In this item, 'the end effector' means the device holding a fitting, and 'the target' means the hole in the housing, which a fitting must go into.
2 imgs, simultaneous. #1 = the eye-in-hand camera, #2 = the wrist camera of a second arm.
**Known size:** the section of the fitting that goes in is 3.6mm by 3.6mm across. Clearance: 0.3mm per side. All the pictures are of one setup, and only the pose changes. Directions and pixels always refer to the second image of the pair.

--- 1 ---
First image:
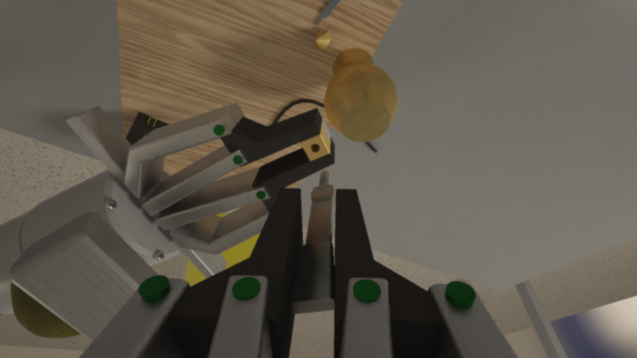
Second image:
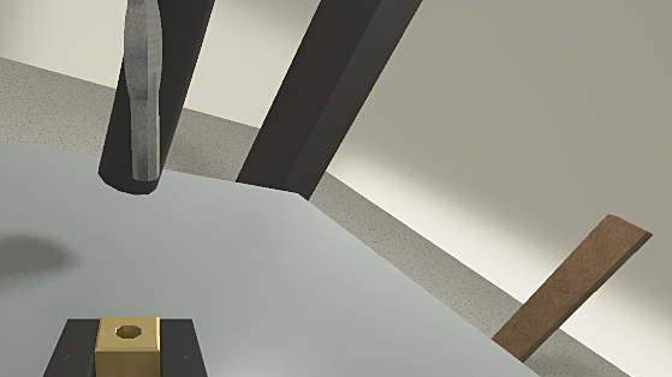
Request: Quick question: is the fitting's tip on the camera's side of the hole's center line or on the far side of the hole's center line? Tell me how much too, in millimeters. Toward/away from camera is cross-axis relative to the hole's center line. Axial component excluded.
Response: 4.3 mm to the far side

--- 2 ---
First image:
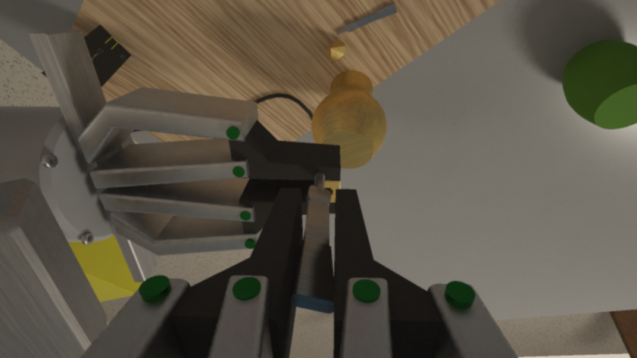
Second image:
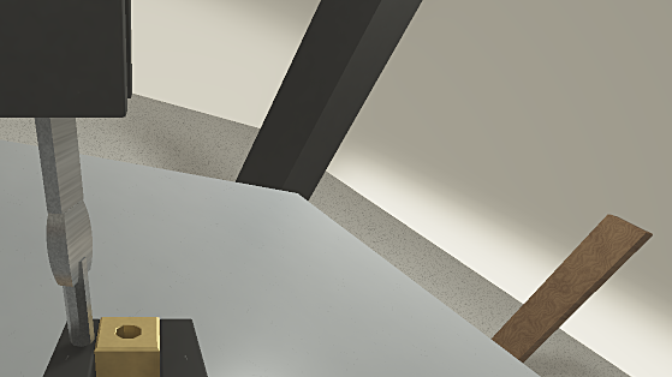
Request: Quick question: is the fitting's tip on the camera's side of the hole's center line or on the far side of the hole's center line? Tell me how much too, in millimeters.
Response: 2.2 mm to the camera's side

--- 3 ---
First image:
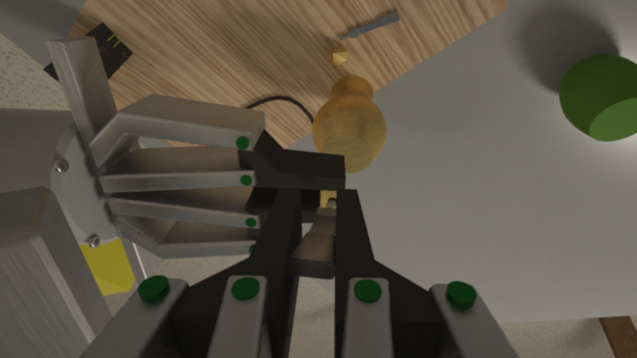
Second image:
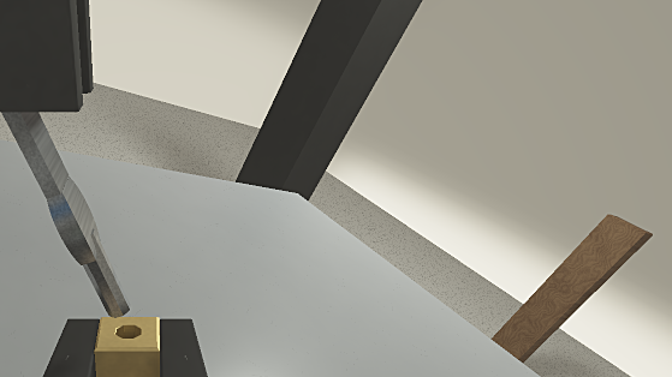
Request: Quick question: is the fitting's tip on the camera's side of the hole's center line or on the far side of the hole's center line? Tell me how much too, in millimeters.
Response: 0.2 mm to the camera's side
